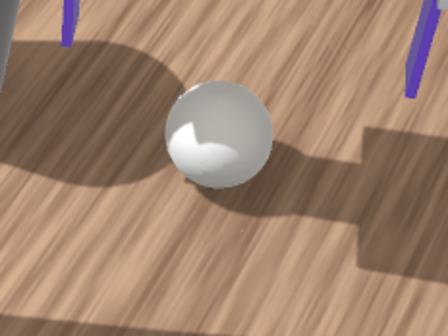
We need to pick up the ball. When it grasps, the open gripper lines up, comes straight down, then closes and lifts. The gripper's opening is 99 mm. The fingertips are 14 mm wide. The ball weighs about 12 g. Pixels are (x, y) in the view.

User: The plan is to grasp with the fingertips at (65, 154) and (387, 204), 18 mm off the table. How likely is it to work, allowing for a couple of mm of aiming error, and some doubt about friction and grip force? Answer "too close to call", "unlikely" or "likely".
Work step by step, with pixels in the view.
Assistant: Way in: clear.
The fingers overlap it by 10 mm from their tips.
They meet a corner or a slope.
That's too steep for friction to hold.
Answer: unlikely
